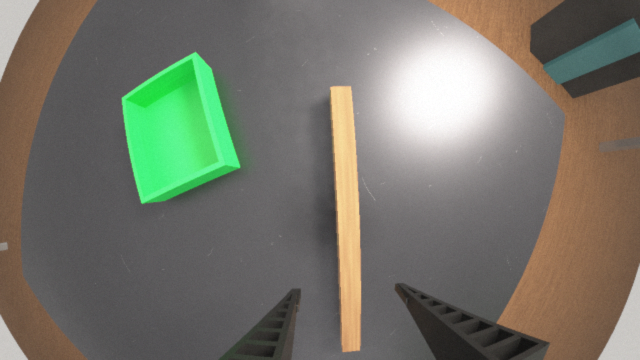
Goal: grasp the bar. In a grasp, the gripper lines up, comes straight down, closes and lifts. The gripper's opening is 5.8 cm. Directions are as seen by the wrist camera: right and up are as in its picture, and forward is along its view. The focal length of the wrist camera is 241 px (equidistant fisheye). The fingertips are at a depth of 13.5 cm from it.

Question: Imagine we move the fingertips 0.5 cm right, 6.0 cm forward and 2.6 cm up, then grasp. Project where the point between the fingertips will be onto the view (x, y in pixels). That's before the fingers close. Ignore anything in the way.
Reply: [347, 230]

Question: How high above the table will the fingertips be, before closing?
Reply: 0.6 cm

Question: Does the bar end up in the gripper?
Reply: Yes

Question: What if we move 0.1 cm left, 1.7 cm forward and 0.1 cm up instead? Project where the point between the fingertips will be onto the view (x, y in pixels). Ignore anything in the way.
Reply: [344, 278]
